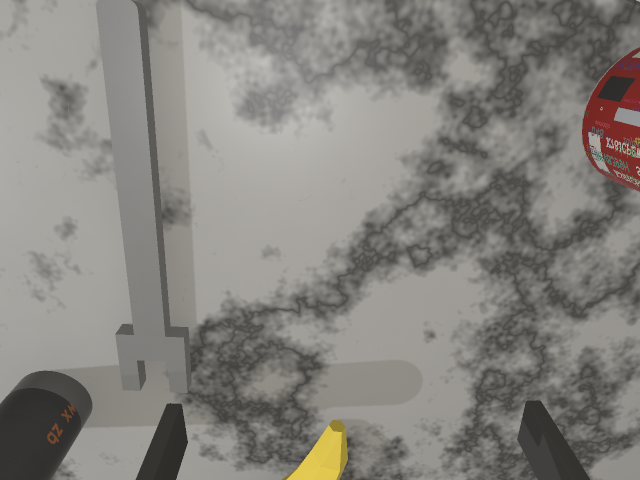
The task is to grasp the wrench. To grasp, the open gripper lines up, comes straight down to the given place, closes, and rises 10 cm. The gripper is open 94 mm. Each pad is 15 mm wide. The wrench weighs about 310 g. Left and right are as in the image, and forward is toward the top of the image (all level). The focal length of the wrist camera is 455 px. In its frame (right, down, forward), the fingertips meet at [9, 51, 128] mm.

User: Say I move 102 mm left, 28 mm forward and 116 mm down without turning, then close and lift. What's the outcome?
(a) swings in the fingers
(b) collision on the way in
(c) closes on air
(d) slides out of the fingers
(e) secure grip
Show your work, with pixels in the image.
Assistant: Open fingertips: [32, 197] and [224, 196]
Their height above the table: 6 mm
Way in: clear.
The fingers overlap it by 4 mm from their tips.
Width at the pads: 16 mm
Once gripped, the pads press on it head-on.
Weight: about 310 g
Center of mass: [144, 243], 25 mm horizontally from the middle of where it's gripped
The pads can hold that.
Answer: e
